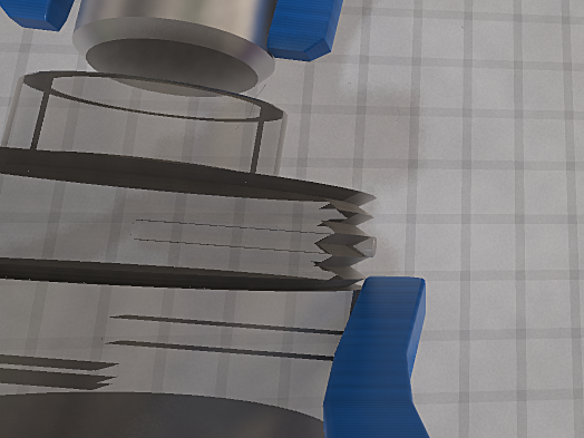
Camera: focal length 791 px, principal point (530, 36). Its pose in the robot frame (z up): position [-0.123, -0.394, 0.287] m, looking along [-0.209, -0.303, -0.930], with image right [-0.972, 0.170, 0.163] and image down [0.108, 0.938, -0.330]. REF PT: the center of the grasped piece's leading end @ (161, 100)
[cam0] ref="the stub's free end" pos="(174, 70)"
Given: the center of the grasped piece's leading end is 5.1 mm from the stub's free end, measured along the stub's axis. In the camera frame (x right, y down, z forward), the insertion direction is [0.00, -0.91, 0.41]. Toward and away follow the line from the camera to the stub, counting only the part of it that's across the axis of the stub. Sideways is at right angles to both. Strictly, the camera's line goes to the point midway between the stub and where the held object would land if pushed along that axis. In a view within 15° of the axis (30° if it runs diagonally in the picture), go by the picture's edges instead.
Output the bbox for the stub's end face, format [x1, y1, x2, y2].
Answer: [85, 38, 257, 96]
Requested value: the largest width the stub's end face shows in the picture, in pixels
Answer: 173
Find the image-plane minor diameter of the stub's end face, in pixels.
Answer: 53
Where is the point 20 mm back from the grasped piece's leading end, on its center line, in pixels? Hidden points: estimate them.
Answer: (128, 259)
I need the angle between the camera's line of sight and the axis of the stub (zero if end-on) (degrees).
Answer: 71
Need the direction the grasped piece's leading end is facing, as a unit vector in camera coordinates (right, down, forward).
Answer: [0.07, -0.96, 0.27]
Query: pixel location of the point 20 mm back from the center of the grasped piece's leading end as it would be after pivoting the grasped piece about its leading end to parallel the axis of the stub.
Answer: (129, 258)
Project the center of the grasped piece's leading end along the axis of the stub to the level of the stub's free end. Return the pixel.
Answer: (168, 63)
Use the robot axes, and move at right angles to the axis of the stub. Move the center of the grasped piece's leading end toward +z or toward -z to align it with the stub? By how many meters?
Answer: 0.0024 m -z
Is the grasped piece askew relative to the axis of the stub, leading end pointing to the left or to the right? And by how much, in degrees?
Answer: 0°
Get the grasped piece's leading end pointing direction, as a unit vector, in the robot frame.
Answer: [-0.23, -0.97, 0.07]
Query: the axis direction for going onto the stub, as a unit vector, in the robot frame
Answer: [-0.18, -0.98, -0.07]
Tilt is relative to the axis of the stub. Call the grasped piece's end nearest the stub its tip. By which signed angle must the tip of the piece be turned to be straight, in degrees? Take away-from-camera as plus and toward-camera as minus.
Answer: +9°
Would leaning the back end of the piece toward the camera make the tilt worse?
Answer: No
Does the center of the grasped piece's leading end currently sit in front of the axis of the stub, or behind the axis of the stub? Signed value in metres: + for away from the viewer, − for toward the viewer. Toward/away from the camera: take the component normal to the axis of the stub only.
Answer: -0.0023
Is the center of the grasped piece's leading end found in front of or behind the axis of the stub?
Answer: In front
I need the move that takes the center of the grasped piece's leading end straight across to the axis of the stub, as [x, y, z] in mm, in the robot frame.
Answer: [-0.2, 0.2, -2.4]
